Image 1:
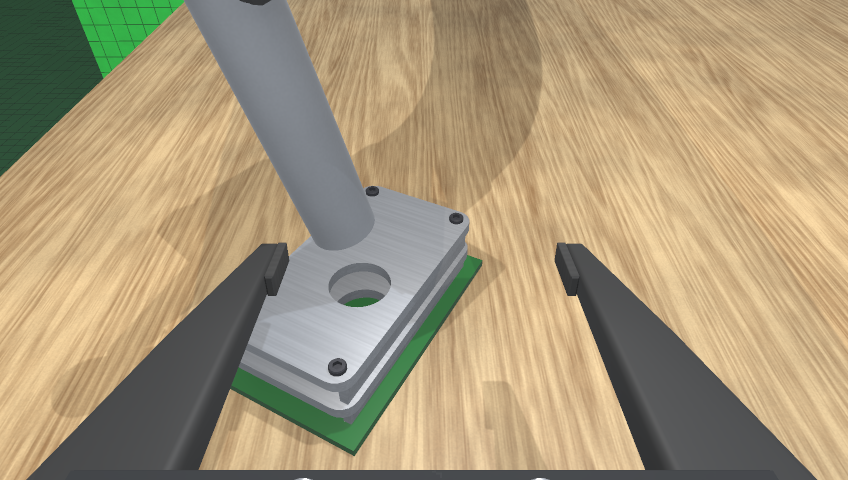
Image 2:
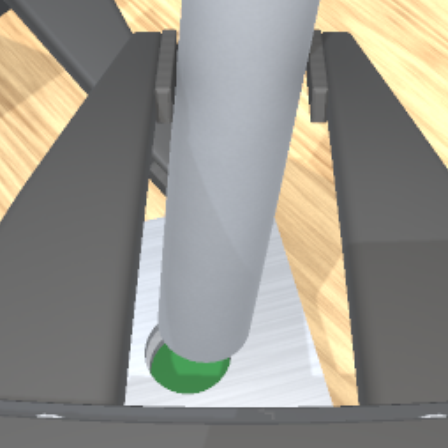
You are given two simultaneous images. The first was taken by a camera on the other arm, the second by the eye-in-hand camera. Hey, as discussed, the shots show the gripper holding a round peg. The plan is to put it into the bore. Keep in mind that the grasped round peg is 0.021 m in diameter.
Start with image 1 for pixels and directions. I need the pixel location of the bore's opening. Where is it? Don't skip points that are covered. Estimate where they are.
(359, 284)
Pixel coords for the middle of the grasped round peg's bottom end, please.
(343, 226)
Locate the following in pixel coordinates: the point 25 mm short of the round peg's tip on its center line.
(315, 166)
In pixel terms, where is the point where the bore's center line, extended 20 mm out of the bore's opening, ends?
(354, 239)
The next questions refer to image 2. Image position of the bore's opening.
(188, 352)
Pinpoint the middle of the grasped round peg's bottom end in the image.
(203, 322)
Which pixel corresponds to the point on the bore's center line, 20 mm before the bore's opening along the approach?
(183, 327)
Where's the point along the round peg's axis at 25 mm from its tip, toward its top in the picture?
(212, 260)
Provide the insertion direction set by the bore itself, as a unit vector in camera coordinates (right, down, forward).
[0.00, 0.59, 0.81]
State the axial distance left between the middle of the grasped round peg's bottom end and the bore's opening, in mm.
23.2
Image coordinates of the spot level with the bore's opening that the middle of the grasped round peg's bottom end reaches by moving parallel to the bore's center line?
(207, 351)
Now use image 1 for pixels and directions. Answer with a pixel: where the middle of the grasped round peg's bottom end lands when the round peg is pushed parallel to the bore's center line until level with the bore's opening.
(350, 277)
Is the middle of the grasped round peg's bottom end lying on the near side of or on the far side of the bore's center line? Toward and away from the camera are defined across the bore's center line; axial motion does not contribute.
far side
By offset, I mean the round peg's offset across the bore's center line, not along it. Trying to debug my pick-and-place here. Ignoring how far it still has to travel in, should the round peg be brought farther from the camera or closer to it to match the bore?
Closer
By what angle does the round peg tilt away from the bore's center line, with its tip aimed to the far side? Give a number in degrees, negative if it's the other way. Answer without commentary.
3
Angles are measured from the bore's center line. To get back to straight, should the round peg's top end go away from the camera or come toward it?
Away
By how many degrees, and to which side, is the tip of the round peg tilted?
14° to the right
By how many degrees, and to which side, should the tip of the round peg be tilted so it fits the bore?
14° to the left
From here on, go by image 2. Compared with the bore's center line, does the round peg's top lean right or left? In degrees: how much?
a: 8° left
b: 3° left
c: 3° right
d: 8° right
d
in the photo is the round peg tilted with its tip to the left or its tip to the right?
left
